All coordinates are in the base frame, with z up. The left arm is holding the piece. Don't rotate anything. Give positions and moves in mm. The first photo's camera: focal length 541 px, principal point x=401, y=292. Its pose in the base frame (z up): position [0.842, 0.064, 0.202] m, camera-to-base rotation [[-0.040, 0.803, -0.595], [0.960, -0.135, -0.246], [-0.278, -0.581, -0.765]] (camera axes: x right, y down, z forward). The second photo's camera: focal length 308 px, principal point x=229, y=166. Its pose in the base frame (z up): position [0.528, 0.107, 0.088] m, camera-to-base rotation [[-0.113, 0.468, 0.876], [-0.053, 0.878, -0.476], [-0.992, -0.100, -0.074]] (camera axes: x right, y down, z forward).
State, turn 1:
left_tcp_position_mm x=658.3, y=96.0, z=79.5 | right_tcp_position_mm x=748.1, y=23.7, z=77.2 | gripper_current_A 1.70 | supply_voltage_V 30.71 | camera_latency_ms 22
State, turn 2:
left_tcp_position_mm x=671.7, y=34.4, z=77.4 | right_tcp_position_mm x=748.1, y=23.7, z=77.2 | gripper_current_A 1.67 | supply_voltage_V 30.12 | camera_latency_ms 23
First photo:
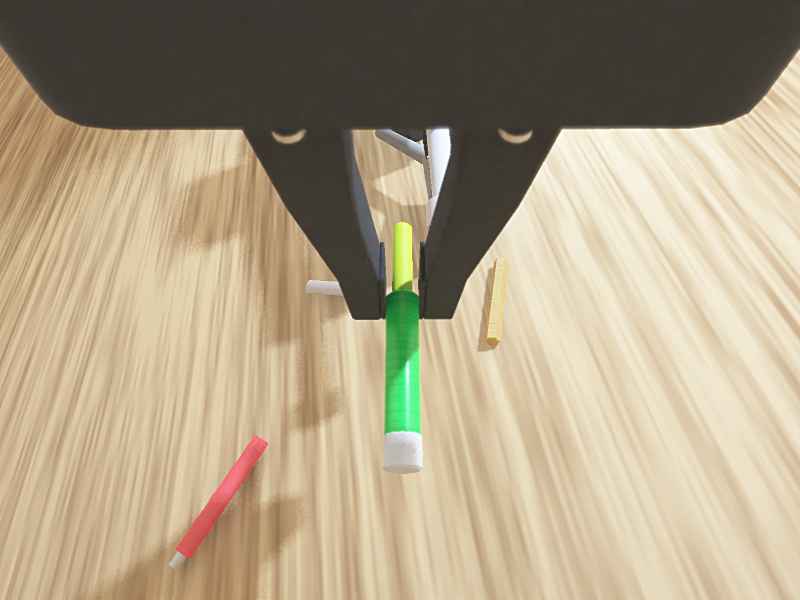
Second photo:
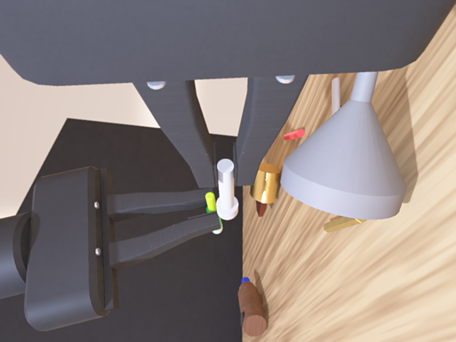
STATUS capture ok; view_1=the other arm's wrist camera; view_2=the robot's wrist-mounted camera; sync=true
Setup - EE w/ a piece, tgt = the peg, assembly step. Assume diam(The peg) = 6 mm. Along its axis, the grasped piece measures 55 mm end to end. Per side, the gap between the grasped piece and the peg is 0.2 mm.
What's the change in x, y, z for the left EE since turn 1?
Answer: x=13.4, y=-61.6, z=-2.1
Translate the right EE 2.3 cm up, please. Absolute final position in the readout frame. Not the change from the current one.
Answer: x=748.1, y=23.7, z=100.2
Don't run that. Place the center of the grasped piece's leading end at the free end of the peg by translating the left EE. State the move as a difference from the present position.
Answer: x=7.7, y=-12.1, z=12.1
